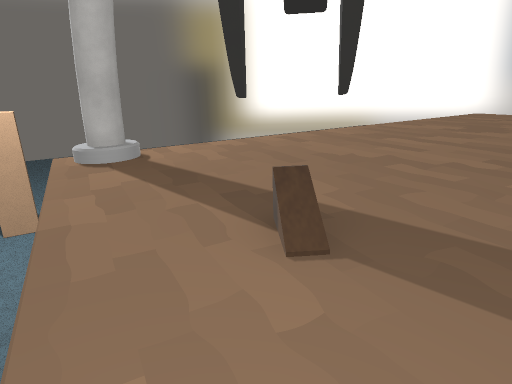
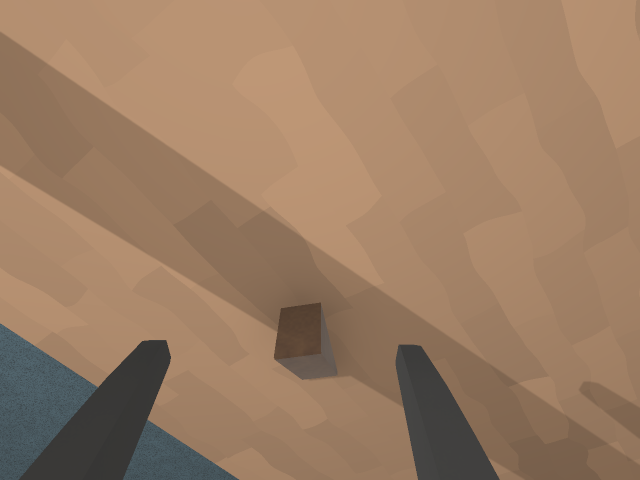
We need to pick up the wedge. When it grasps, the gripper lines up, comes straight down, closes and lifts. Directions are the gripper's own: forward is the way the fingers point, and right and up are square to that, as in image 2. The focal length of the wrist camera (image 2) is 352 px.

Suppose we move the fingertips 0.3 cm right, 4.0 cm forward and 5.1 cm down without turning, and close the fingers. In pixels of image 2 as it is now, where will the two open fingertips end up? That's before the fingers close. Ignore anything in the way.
(224, 360) and (373, 362)

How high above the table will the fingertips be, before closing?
4.2 cm

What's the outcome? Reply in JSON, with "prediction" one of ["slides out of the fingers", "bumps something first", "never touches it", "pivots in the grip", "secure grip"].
{"prediction": "never touches it"}
